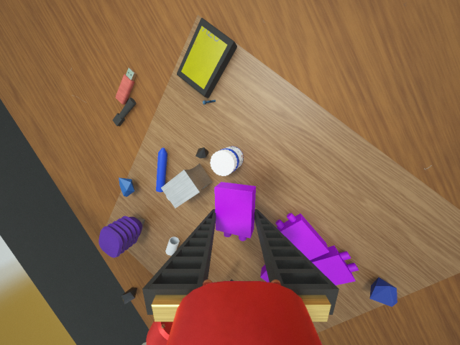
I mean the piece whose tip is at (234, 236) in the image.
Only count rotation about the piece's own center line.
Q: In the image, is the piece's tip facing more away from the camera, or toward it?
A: Away
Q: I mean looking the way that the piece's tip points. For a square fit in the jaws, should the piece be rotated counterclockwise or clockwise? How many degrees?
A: Counterclockwise, 20°
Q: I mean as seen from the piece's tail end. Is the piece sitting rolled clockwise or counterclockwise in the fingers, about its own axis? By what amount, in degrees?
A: Clockwise, 20°
